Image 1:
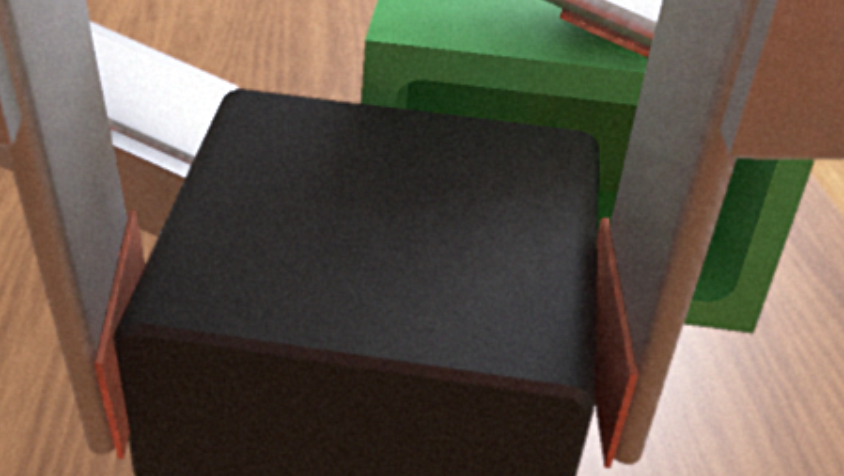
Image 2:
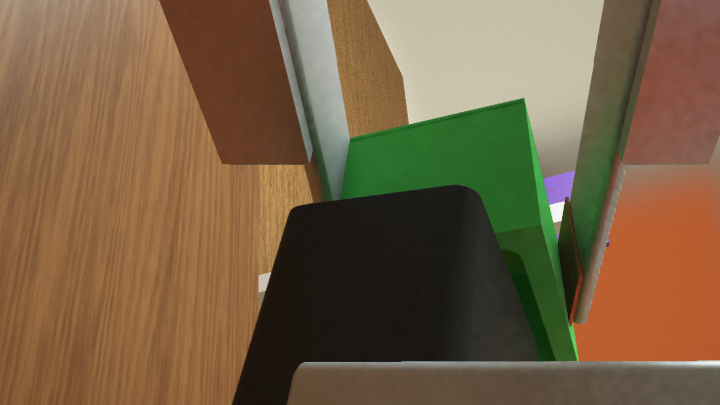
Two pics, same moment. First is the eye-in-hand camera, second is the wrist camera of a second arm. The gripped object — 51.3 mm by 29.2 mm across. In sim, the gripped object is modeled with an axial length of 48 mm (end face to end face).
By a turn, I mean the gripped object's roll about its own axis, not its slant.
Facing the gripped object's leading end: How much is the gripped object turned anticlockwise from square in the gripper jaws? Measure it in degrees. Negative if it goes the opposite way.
1.8
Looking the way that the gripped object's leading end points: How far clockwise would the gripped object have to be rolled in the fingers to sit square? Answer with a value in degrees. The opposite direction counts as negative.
-1.8
